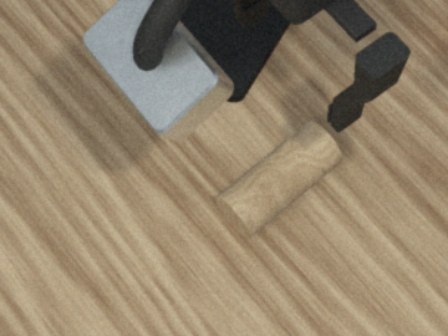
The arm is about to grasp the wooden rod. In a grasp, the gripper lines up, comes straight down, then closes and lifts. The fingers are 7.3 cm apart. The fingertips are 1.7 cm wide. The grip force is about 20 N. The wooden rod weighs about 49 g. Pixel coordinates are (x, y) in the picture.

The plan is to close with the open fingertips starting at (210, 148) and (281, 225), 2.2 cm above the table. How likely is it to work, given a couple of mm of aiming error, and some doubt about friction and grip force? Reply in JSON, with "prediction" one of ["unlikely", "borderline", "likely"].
{"prediction": "borderline"}
